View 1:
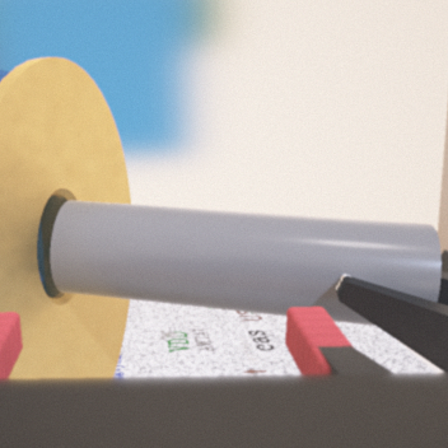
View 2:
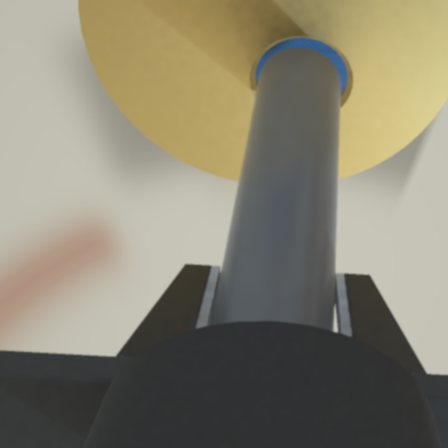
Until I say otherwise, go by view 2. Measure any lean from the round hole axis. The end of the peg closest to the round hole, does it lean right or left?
It leans right.
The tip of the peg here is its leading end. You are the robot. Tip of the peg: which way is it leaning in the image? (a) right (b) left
a
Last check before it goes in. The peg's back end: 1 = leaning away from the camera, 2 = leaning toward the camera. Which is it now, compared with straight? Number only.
2
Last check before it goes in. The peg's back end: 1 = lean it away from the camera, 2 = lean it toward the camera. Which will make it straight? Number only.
1
